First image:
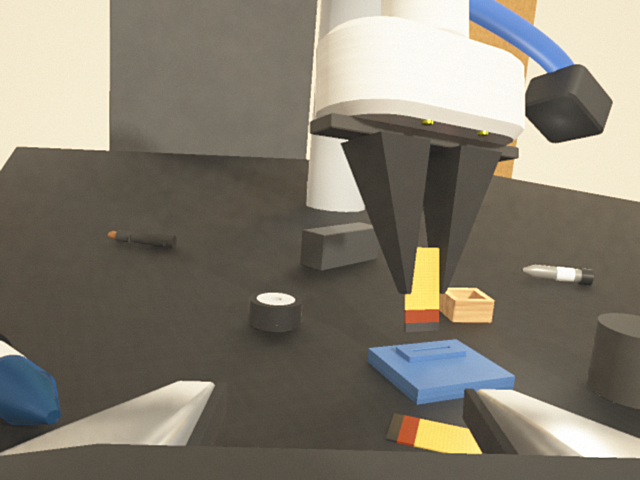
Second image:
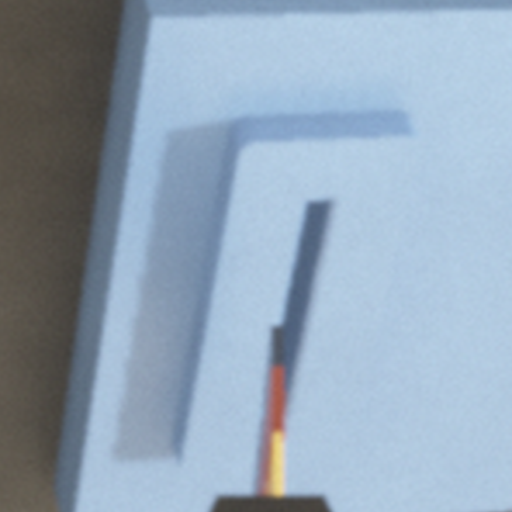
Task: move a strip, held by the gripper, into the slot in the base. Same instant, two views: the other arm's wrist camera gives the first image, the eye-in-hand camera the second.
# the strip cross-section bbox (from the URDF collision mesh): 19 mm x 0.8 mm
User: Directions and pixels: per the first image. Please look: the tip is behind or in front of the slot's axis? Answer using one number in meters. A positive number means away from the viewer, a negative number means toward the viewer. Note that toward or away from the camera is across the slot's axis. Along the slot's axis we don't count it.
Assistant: 0.0007

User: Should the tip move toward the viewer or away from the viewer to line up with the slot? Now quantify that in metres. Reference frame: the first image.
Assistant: Toward, 0.0007 m

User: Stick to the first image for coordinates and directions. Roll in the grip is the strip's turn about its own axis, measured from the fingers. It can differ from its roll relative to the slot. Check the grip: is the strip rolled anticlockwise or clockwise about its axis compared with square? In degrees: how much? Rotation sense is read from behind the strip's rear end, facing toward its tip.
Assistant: Clockwise, 5 deg

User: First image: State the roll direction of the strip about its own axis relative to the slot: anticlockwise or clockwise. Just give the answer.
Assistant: Anticlockwise

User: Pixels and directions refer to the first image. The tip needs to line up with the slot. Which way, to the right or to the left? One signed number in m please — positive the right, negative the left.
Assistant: 0.0051

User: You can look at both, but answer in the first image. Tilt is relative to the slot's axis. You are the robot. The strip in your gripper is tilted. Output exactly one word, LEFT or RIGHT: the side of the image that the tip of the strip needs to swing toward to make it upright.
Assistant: LEFT

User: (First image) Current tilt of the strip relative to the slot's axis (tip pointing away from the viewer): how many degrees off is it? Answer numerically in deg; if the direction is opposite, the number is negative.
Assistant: -13

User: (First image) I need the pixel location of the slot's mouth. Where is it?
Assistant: (431, 348)

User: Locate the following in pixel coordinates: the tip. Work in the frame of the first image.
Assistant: (422, 331)

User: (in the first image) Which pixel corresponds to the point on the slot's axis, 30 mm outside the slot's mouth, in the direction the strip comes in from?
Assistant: (439, 285)

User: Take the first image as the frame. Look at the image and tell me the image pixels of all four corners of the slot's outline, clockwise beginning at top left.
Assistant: (411, 349), (448, 345), (450, 347), (413, 351)

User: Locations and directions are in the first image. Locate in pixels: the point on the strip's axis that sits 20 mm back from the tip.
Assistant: (422, 287)

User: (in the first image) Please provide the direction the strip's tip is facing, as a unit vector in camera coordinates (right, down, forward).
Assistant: [-0.01, 1.00, -0.05]

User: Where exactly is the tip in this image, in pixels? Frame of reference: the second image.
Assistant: (264, 434)

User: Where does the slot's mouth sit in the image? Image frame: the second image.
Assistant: (296, 314)

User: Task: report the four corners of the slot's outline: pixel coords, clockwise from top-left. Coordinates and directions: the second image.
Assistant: (307, 203), (333, 202), (286, 416), (261, 418)

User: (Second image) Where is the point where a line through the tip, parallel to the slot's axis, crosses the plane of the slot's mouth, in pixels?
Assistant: (238, 357)

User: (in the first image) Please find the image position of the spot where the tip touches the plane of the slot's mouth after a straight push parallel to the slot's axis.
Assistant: (420, 346)
